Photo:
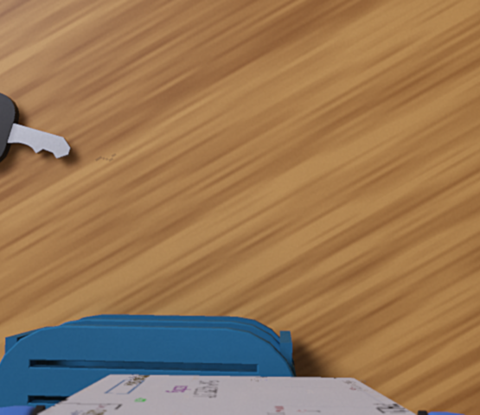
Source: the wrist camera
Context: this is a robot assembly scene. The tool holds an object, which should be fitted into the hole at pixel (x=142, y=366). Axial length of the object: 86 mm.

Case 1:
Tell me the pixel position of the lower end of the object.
(231, 378)
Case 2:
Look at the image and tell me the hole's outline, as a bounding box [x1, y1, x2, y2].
[32, 360, 254, 372]
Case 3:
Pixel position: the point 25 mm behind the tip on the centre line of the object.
(231, 392)
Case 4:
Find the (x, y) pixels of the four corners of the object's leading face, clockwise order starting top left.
(116, 374), (347, 377), (347, 382), (116, 378)
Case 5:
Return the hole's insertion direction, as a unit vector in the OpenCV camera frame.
[0.07, 0.09, 0.99]
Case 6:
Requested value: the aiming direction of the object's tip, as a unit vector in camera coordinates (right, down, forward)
[0.00, 0.15, 0.99]
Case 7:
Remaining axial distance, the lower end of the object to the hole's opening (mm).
Unclear from nearly end-on: about 0 to 15 mm. A side view would help.
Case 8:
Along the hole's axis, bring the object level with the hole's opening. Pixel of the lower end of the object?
(234, 371)
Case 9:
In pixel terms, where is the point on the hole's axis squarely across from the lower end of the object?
(134, 372)
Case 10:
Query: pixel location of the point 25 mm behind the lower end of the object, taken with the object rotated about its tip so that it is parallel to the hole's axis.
(222, 401)
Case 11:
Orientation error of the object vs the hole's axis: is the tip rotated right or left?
left
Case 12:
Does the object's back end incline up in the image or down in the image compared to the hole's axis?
up
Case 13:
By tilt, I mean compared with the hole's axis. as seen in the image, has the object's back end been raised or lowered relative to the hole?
it's been raised.
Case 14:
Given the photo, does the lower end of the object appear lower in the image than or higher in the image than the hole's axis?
lower
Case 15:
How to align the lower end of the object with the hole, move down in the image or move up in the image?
up
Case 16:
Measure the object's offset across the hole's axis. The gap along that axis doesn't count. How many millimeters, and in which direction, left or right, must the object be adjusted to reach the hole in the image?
22.0 mm, left
